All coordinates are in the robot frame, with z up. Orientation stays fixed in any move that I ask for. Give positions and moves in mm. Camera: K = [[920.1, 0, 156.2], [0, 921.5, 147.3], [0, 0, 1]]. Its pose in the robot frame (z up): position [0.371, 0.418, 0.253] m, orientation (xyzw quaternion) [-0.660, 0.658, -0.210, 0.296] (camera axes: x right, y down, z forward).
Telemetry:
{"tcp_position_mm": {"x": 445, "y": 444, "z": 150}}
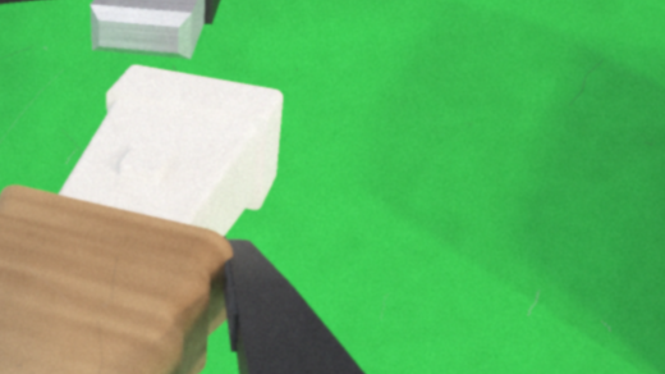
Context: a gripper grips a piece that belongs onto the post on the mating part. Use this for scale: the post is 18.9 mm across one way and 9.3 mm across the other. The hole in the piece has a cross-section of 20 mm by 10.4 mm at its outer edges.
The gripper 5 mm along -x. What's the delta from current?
{"x": -5, "y": 0, "z": 0}

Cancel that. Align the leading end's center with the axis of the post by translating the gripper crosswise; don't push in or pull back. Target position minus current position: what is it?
{"x": 4, "y": 13, "z": 9}
